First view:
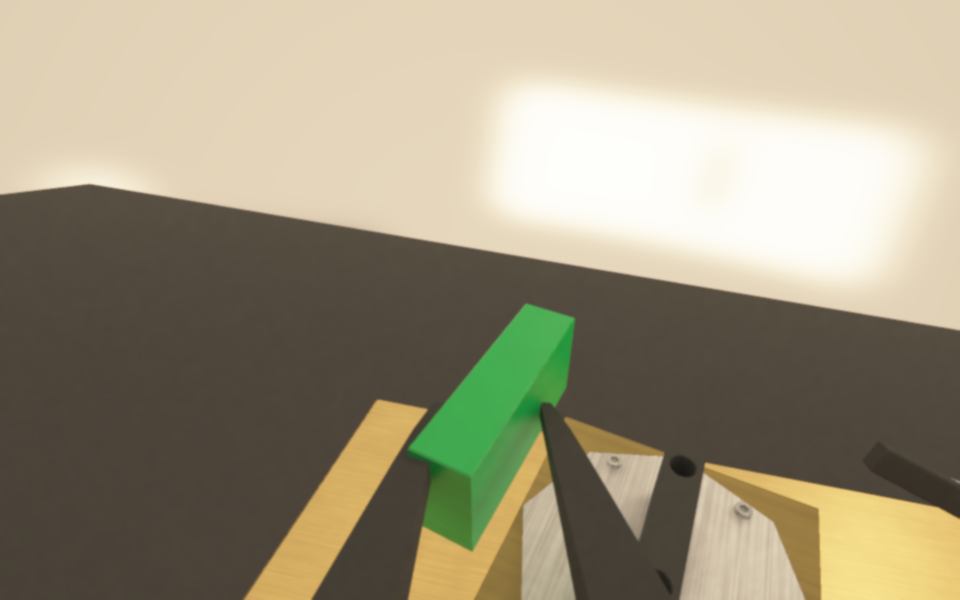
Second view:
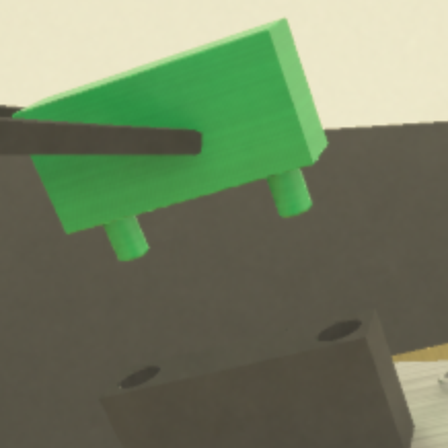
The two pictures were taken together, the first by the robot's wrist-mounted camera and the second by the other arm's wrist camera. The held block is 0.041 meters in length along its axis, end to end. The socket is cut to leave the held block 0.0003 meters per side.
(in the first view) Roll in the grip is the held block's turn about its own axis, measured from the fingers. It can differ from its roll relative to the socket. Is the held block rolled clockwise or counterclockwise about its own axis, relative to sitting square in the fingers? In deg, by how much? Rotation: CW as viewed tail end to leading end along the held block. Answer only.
27 degrees clockwise

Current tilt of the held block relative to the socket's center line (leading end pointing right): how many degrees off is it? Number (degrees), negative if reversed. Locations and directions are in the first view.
0

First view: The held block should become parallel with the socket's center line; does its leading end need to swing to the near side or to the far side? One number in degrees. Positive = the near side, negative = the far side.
0

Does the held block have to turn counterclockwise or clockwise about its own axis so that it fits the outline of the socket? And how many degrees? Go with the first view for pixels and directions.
1 degree counterclockwise
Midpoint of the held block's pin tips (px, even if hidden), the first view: [500, 471]
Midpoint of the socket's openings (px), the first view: [670, 519]
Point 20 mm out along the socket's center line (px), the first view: [685, 478]
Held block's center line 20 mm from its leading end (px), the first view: [502, 426]
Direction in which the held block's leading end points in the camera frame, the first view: [-0.01, 0.82, 0.57]
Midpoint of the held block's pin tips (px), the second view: [213, 234]
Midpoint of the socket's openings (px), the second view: [235, 354]
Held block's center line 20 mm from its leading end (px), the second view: [182, 155]
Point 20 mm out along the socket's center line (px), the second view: [197, 263]
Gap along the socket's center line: 12 mm
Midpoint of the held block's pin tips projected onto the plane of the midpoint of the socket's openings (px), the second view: [230, 277]
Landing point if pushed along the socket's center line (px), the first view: [499, 493]
